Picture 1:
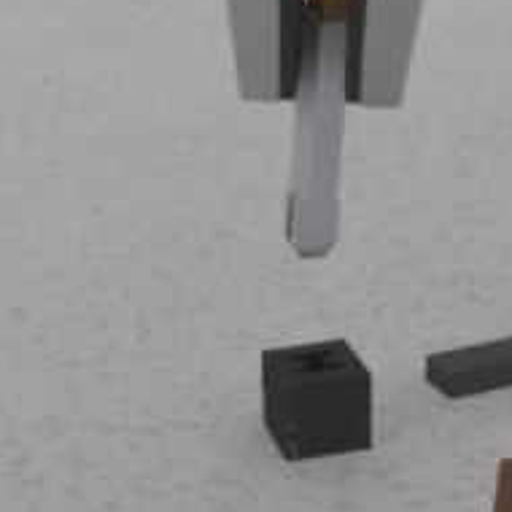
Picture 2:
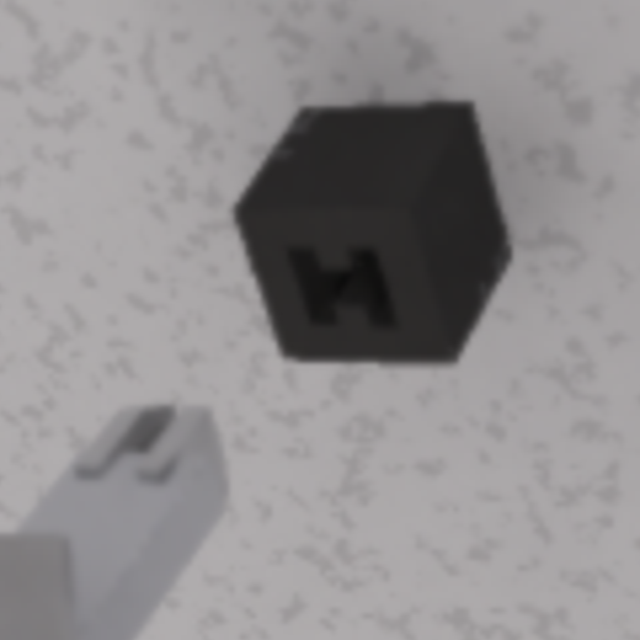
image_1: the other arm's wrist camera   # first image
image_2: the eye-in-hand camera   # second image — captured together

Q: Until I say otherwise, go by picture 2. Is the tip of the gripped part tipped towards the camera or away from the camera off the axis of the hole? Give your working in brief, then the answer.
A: Tip at [191, 428]
10 mm back along its center line: [121, 520]
If it were straight, that would be at [125, 532]
The difference has a component of 7.2 px towards the camera
At about 9.88 px/mm, that's 7.2 / 9.88 = 0.7 mm
Its tail end leans asin(0.7 / 10) = 4° that way, so its tip points away from the camera
So: away

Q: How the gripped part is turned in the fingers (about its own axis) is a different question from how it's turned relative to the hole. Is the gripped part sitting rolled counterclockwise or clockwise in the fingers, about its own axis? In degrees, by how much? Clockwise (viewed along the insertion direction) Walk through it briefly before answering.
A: Across its tip, its midline runs from [166, 426] to [217, 429]
Square in the fingers, that would run from [165, 418] to [218, 437]
So it's rolled about 22° counterclockwise
So: counterclockwise, 22°

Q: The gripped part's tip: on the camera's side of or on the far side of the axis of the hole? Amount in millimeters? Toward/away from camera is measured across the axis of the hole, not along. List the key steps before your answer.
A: Picture 2: tip at [191, 428], hole at [342, 288]
Picture 1: tip at [308, 253], hole at [314, 361]
Let g be the gap along the axis, d the offset away from picture 2's camera, and s the offset to the right in picture 2
s ≈ -3.6 mm
In picture 2 it looks 12.6 mm out along the axis: 0.7 g + 0.71 d + 0.01 s = 12.6
In picture 1 it looks -0.7 mm across the axis (right is positive): -0.91 d - 0.41 s = -0.7
Solving: g = 15.6 mm, d = 2.4 mm
So: far side, 2.4 mm

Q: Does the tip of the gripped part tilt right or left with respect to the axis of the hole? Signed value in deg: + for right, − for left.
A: 3

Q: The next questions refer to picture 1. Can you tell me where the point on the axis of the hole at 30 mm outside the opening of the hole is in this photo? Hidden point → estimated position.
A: [311, 170]

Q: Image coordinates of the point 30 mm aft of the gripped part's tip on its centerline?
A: [324, 50]

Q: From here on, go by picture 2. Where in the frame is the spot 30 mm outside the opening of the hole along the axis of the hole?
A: [159, 592]

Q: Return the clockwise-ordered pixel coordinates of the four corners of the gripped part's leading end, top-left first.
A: [159, 403], [209, 404], [224, 453], [174, 450]

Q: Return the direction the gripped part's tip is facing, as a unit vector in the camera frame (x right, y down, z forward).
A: [0.47, -0.56, 0.68]

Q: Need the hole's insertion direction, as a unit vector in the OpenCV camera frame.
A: [0.44, -0.64, 0.63]

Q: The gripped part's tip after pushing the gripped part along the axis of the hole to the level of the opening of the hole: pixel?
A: [284, 281]

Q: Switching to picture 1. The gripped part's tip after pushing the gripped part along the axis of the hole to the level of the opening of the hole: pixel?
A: [310, 349]
